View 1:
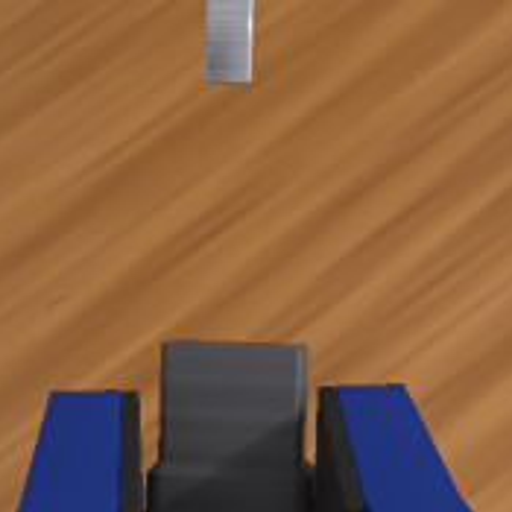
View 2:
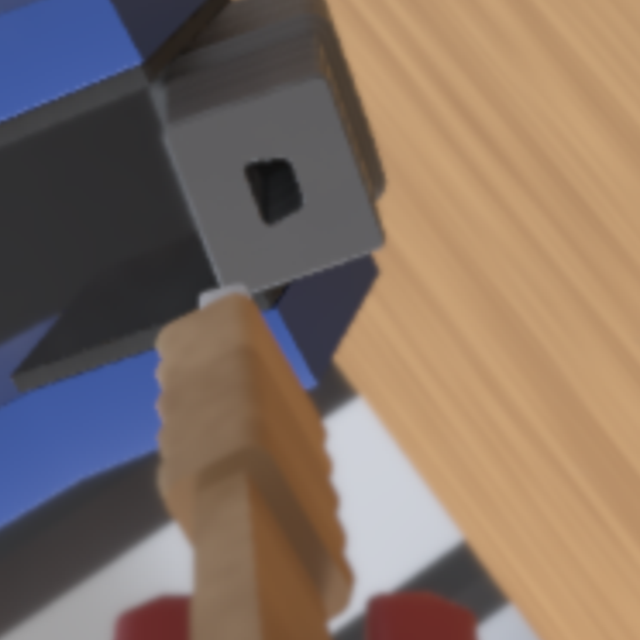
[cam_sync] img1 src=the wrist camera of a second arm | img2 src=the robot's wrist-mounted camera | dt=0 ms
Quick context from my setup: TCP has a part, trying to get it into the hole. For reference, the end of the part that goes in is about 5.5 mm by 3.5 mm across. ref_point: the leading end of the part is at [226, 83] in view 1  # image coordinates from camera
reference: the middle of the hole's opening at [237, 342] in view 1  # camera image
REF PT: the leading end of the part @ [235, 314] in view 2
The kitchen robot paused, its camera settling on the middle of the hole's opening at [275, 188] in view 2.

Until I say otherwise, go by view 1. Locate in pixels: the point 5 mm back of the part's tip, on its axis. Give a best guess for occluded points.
[228, 37]

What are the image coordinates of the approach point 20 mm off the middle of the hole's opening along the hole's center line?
[243, 173]

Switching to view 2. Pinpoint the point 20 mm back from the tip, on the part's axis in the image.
[247, 435]

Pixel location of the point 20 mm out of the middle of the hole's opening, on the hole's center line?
[286, 273]

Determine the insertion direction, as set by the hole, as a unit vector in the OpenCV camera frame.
[-0.05, -0.25, 0.97]

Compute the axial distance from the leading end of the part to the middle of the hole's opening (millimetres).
29.7

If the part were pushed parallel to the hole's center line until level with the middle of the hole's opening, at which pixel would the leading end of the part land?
[227, 182]

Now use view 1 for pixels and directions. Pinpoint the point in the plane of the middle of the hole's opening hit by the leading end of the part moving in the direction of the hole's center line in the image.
[218, 342]

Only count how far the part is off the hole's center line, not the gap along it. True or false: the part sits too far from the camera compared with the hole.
False

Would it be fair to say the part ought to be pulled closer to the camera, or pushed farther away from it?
pushed

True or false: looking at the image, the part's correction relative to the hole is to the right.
True

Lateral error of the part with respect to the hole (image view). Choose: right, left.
Left

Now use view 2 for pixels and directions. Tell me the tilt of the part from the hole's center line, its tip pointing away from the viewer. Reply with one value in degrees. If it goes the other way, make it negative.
0

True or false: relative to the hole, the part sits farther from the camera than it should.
False

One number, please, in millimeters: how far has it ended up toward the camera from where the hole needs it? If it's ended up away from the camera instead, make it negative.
+1.0 mm
